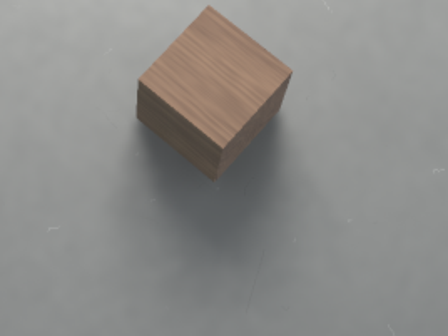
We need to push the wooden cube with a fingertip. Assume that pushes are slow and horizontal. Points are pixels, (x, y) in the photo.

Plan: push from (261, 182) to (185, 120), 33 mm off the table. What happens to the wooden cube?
It slides, and turns clockwise by about 40° (seen from above).

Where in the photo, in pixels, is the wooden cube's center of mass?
(211, 95)

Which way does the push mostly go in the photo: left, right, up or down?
left
